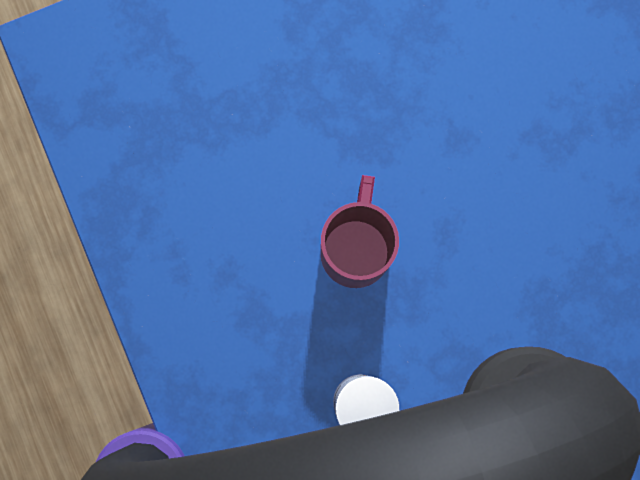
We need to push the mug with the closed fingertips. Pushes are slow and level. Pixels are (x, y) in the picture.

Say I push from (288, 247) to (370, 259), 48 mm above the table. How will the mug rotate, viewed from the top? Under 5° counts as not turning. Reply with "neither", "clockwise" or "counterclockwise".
counterclockwise
